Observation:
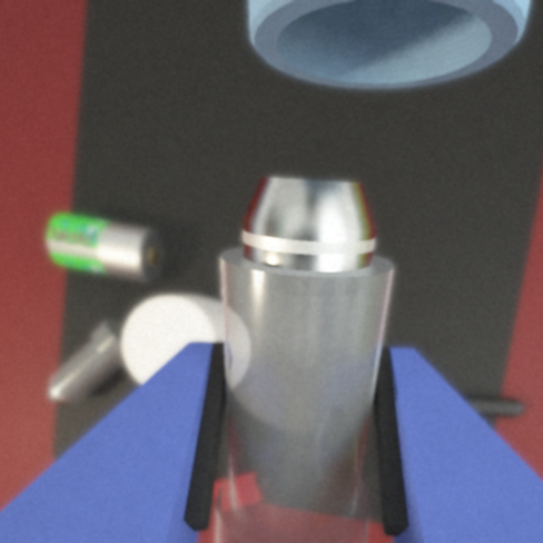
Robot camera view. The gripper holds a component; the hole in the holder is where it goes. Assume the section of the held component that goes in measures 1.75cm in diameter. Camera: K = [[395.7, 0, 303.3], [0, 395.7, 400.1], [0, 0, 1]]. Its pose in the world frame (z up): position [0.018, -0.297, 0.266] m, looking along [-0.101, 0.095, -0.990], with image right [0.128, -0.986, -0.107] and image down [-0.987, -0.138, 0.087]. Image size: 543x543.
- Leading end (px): (312, 179)
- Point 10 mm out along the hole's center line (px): (368, 177)
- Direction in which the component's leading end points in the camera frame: [0.06, -0.87, -0.49]
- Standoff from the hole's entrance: 9 mm
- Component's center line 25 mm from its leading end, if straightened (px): (305, 367)

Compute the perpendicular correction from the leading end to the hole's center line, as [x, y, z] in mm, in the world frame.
[-3.0, -7.0, 9.9]

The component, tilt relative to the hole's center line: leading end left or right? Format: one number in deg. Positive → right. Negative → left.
2

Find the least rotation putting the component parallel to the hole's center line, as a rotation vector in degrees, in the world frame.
[-1, 5, 2]

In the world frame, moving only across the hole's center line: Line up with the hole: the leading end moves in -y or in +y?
-y

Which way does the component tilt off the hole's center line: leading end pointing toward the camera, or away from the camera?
Toward

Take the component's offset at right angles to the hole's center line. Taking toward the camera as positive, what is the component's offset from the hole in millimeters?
-11 mm

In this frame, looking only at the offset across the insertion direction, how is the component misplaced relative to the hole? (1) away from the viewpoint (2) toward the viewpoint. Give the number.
1

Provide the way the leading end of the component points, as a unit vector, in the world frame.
[0.91, 0.02, 0.41]
